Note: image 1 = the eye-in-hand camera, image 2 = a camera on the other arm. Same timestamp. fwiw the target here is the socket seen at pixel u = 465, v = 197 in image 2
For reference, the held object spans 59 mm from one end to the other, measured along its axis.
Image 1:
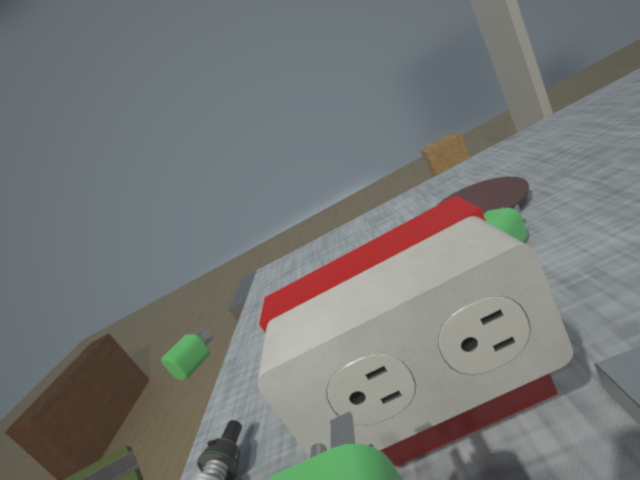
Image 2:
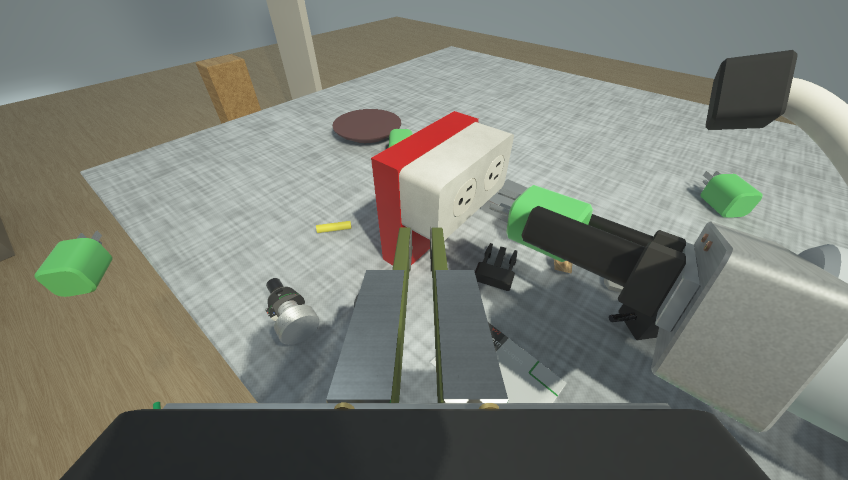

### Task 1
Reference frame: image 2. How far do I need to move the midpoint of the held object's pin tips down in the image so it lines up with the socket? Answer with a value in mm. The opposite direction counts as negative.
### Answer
6.3
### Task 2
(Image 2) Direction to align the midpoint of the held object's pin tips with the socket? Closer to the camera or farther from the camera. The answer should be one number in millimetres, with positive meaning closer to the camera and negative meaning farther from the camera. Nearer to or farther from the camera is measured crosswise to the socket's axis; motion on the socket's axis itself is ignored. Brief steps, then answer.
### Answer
Image 2: tip at [495, 201], socket at [465, 197]
Image 1: tip at [336, 440], socket at [371, 391]
Let g be the gap along the axis, d the offset away from image 2's camera, and s the offset downward in image 2
s ≈ -6.3 mm
In image 2 it looks 20.3 mm out along the axis: 0.92 g + 0.4 d + 0.01 s = 20.3
In image 1 it looks -13.0 mm across the axis (right is positive): 0.91 d - 0.41 s = -13.0
Solving: g = 29.6 mm, d = -17.1 mm
So: -17.1
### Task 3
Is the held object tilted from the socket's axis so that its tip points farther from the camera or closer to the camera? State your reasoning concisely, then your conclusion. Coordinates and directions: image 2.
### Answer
If it were straight, the held object would be seen about 71° from end-on
It's seen about 67° from end-on
Its back end leans 71 - 67 = 4° closer to the camera, so its tip points farther from the camera
So: farther
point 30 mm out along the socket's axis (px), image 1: [389, 463]
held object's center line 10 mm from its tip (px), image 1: [337, 471]
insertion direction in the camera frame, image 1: [-0.04, -0.32, 0.95]
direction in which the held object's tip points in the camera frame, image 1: [0.02, -0.27, 0.96]
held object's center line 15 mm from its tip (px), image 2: [514, 209]
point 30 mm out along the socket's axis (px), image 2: [498, 213]
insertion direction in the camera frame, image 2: [-0.78, -0.43, 0.45]
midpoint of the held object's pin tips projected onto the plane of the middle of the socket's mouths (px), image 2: [460, 186]
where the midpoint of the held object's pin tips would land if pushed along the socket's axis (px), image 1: [329, 371]
